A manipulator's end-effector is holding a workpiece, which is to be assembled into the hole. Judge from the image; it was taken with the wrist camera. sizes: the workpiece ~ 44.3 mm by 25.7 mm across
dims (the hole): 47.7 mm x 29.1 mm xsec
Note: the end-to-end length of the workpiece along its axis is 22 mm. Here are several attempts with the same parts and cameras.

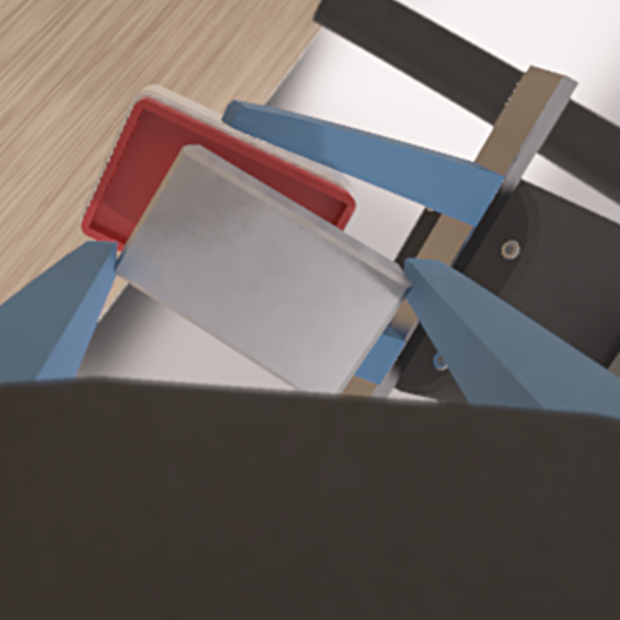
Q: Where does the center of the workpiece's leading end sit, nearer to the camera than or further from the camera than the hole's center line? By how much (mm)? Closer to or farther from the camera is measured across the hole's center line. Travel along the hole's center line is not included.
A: 5.9 mm further
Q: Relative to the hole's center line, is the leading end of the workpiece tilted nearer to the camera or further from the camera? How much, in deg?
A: 8.4 degrees further
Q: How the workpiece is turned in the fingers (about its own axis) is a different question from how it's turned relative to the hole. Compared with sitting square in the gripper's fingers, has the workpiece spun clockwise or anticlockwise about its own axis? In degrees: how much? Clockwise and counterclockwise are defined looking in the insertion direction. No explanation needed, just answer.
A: 28.2 degrees clockwise
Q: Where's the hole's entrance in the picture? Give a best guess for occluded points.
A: (215, 216)
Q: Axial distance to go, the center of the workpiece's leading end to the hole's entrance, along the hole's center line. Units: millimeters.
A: Hard to tell when looking along the axis: probably 3 to 19 mm. A look from the side would help.

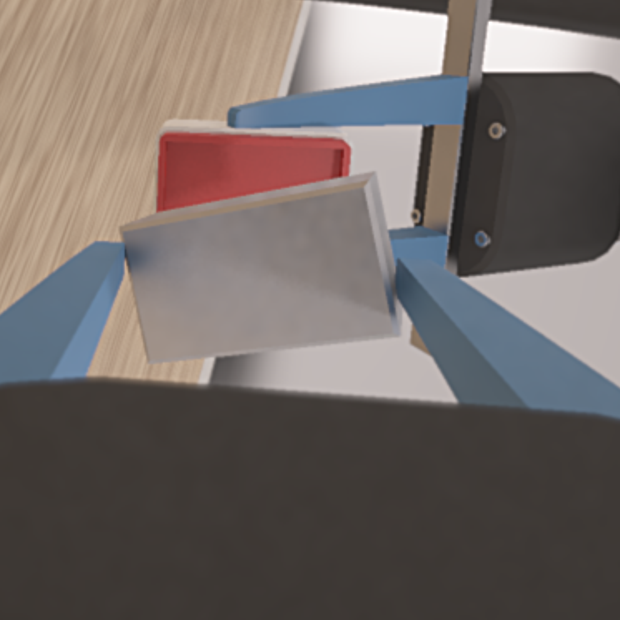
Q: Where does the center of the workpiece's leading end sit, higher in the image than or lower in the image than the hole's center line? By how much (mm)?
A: 1.0 mm higher
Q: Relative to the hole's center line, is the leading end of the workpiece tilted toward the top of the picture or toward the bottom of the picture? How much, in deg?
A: 6.1 degrees down
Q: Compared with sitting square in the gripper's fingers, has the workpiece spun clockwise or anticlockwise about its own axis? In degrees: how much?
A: 15.0 degrees anticlockwise
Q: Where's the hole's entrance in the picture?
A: (250, 197)
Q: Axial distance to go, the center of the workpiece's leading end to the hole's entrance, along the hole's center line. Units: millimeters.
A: Hard to tell when looking along the axis: probably 45 to 66 mm. A look from the side would help.

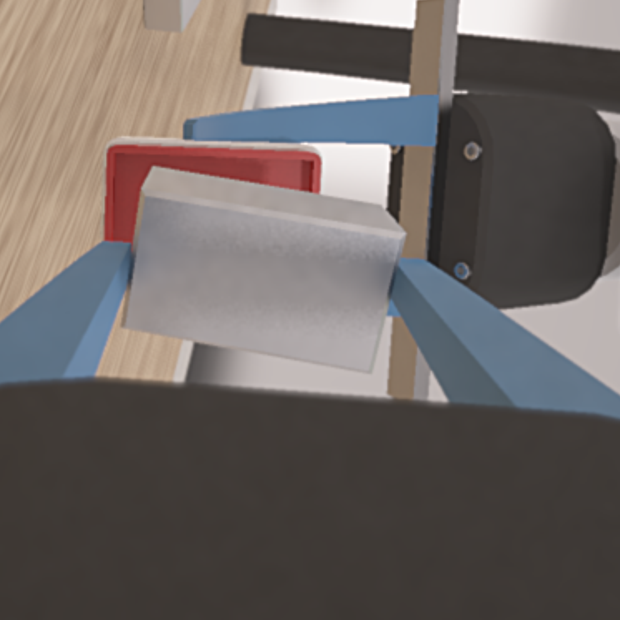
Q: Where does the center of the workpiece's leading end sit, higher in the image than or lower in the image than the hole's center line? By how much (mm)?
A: 1.7 mm lower
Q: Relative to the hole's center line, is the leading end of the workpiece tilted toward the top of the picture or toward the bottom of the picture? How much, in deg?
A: 6.6 degrees up
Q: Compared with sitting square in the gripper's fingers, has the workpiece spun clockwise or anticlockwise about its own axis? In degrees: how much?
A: 7.0 degrees clockwise
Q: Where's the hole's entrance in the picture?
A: (211, 216)
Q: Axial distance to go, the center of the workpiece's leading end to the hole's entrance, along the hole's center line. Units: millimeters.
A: Hard to tell when looking along the axis: probably 20 to 39 mm. A look from the side would help.

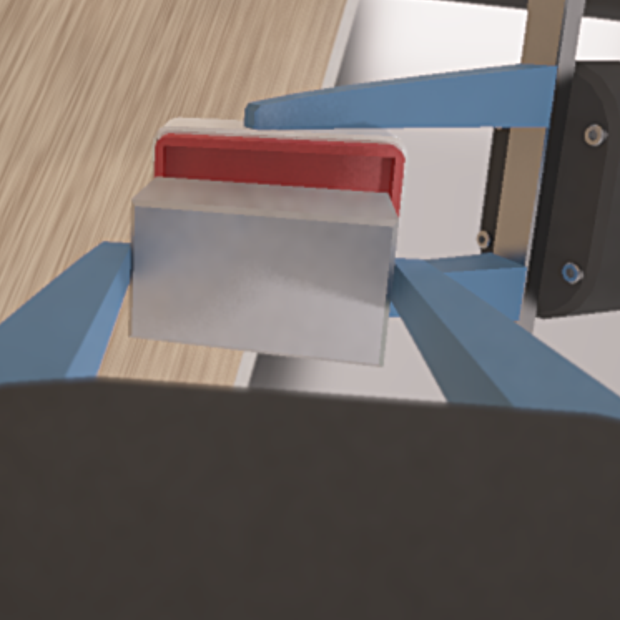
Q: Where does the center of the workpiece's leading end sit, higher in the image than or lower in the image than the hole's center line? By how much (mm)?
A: 3.0 mm lower
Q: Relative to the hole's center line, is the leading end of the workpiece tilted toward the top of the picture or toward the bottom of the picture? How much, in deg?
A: 0.1 degrees down
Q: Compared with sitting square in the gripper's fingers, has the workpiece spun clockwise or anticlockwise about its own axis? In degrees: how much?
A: 0.0 degrees
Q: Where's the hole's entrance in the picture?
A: (272, 218)
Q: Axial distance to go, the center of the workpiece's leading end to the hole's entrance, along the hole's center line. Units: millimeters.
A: Hard to tell when looking along the axis: probably 2 to 19 mm. A look from the side would help.

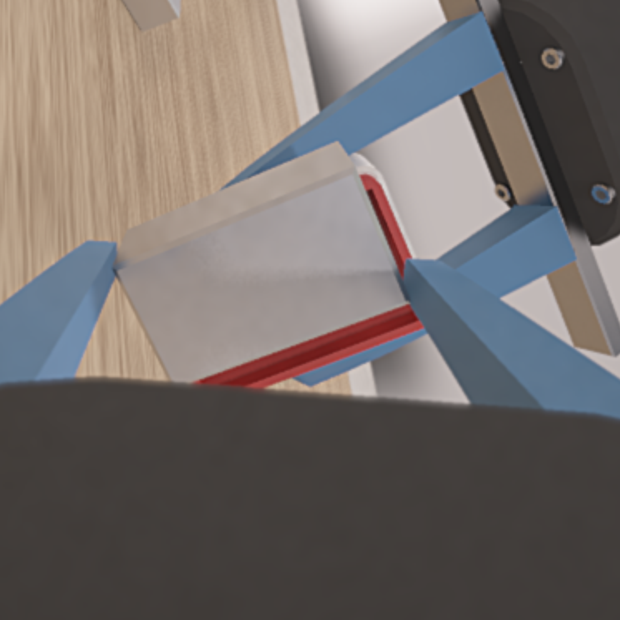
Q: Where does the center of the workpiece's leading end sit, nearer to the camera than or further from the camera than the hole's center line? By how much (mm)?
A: 13.2 mm nearer
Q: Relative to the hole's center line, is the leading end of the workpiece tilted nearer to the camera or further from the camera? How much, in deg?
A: 2.6 degrees nearer
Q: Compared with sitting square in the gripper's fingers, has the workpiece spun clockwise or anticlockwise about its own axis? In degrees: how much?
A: 26.7 degrees anticlockwise
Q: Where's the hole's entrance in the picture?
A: (286, 299)
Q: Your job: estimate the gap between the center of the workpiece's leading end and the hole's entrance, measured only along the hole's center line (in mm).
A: 1.3

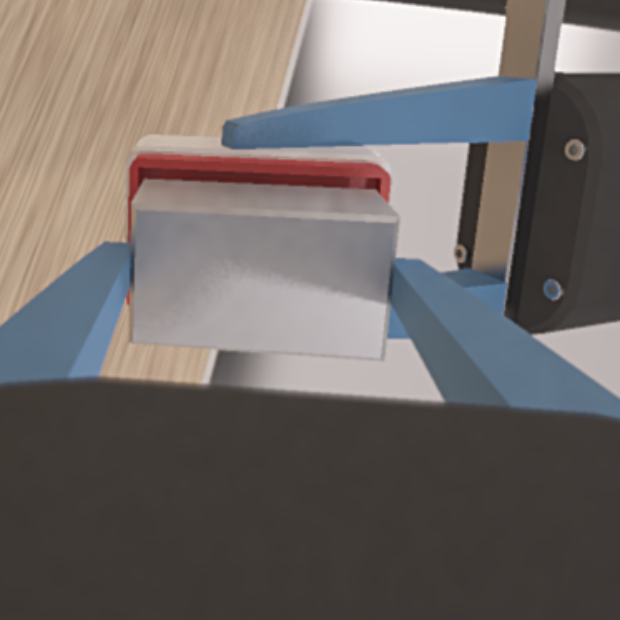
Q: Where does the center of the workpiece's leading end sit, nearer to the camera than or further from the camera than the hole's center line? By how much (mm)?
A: 0.0 mm
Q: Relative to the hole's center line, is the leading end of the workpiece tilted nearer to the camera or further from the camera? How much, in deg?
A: 0.0 degrees
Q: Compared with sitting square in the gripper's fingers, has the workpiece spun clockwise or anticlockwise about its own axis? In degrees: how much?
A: 0.0 degrees
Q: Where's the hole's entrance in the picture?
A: (253, 243)
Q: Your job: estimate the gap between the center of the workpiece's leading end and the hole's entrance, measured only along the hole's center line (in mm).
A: 2.3

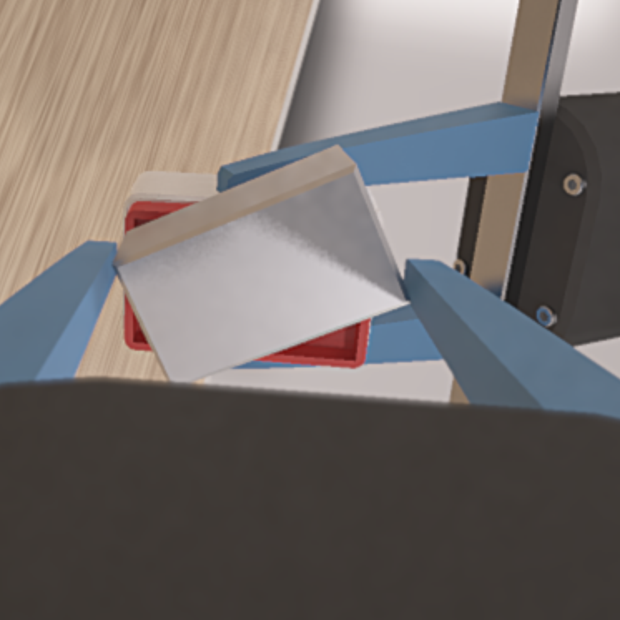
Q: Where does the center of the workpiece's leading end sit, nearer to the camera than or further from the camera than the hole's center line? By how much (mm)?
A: 11.4 mm nearer
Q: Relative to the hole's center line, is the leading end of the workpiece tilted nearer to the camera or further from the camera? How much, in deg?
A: 6.0 degrees further
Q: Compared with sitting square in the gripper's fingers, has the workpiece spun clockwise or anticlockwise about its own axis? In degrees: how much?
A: 25.9 degrees anticlockwise
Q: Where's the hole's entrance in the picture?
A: (246, 290)
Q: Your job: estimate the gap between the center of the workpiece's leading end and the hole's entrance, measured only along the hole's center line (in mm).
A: 3.3

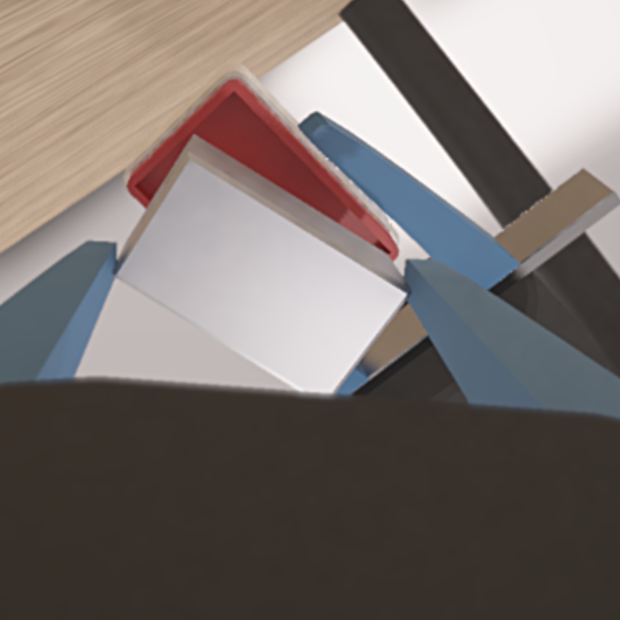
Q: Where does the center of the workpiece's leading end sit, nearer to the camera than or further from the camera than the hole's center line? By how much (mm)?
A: 2.1 mm further
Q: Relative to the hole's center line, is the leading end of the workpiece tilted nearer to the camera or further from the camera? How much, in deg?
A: 3.7 degrees further
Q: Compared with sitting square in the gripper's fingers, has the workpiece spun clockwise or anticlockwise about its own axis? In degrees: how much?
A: 29.7 degrees clockwise
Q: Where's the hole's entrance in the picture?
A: (261, 219)
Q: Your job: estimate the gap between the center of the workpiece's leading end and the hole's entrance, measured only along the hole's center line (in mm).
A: 10.4
